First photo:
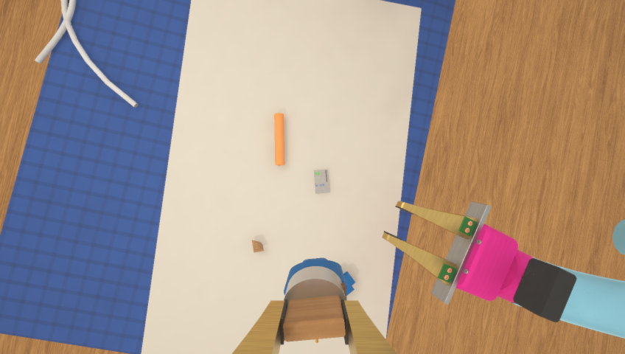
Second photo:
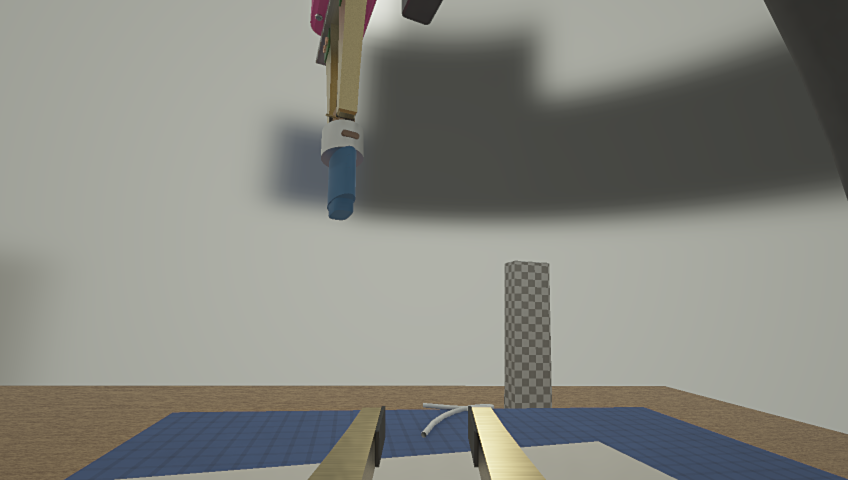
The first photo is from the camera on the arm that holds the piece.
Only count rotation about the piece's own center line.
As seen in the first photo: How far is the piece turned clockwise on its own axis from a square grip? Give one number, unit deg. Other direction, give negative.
-6
